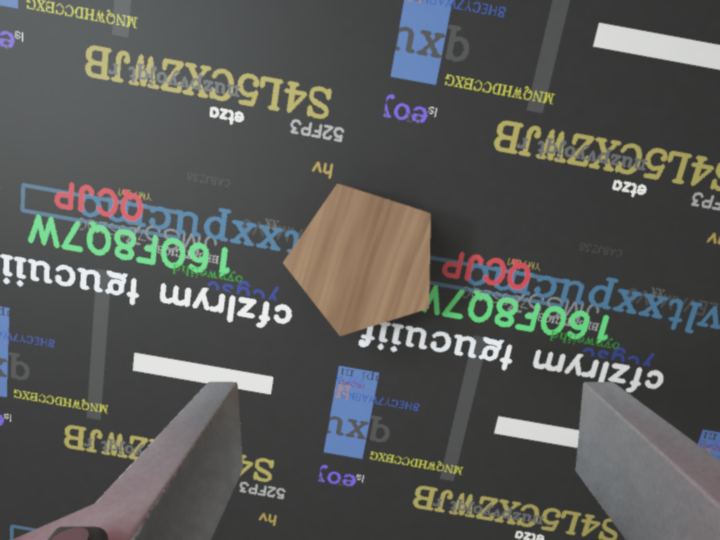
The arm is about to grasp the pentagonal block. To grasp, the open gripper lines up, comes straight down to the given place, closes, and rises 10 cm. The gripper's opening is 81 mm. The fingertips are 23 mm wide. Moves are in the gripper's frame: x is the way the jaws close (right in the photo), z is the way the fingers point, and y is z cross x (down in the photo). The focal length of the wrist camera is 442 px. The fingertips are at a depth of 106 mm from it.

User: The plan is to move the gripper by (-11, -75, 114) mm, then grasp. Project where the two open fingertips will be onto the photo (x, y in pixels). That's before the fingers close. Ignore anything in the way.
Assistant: (277, 149) and (452, 147)

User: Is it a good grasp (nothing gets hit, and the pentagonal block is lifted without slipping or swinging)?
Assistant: No.

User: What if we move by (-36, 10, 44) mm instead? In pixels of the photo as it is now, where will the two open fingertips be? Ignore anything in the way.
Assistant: (175, 384) and (410, 385)

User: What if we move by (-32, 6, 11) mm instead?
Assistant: (135, 426) and (437, 427)

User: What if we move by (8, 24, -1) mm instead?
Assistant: (277, 517) and (604, 520)

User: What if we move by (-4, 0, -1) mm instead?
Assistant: (222, 429) and (564, 430)

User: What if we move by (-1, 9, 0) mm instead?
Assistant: (237, 460) and (570, 462)

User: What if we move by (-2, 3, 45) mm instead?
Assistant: (272, 363) and (510, 363)
